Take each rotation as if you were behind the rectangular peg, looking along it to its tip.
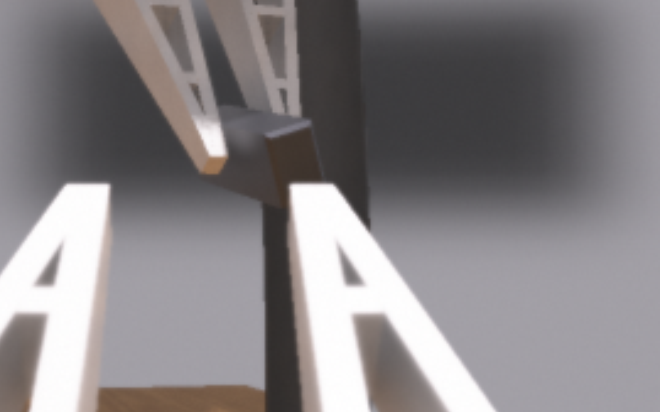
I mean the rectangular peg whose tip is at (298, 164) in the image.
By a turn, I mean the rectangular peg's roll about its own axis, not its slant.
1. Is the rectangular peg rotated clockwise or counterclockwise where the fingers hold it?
Clockwise
